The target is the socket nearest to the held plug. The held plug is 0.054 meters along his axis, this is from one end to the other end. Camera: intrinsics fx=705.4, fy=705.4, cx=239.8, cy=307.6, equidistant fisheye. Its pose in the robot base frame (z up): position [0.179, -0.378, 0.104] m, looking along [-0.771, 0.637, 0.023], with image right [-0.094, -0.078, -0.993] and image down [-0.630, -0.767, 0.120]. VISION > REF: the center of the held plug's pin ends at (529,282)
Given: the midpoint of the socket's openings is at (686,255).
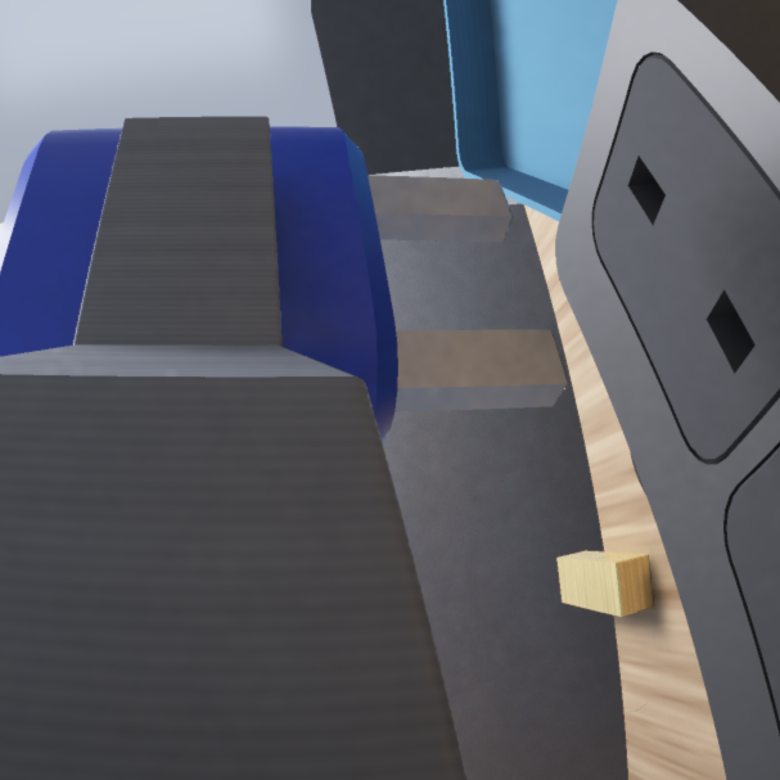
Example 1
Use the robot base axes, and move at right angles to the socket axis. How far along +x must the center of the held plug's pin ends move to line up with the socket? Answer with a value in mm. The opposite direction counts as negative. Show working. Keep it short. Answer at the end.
Move toward the bottom of the picture ≈ -0.8 mm, along [-0.63, -0.78, 0.00]
Move to the far side ≈ -1.3 mm, along [-0.78, 0.63, 0.00]
x: -0.8 × -0.63 + -1.3 × -0.78 = 1.5 mm
=> 1.5

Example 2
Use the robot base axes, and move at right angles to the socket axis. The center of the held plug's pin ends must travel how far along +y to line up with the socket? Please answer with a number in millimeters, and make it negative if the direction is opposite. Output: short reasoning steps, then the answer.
Move toward the bottom of the picture ≈ -0.8 mm, along [-0.63, -0.78, 0.00]
Move to the far side ≈ -1.3 mm, along [-0.78, 0.63, 0.00]
y: -0.8 × -0.78 + -1.3 × 0.63 = -0.2 mm
=> -0.2

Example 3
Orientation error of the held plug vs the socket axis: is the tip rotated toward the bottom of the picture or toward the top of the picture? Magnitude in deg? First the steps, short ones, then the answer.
Tip at (529,282)
50 mm back along its center line: (50,281)
If it were straight, that would be at (56,339)
The difference has a component of 58.0 px toward the top of the picture
At about 9.7 px/mm, that's 58.0 / 9.7 = 6.0 mm
Its rear end leans asin(6.0 / 50) = 7° that way, so its tip points toward the bottom of the picture
=> Down, 7 deg

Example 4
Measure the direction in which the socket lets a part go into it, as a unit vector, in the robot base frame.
[0.00, 0.00, -1.00]

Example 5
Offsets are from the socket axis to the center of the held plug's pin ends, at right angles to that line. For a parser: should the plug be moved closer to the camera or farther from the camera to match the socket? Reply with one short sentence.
It should be moved closer to the camera.

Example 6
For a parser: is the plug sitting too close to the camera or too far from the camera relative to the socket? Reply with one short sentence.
It is too far from the camera.

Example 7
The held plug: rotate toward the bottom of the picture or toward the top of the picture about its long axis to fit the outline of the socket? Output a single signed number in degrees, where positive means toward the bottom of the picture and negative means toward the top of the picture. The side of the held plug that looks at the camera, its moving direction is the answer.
0

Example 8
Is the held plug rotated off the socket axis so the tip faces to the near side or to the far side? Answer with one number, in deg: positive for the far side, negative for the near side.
1

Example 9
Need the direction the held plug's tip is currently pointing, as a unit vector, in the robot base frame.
[-0.09, -0.08, -0.99]
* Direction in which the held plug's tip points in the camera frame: [1.00, 0.00, 0.00]
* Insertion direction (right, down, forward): [0.99, -0.12, -0.02]
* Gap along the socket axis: 20.1 mm
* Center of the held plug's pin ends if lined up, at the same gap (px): (532,273)
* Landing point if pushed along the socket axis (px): (681,263)
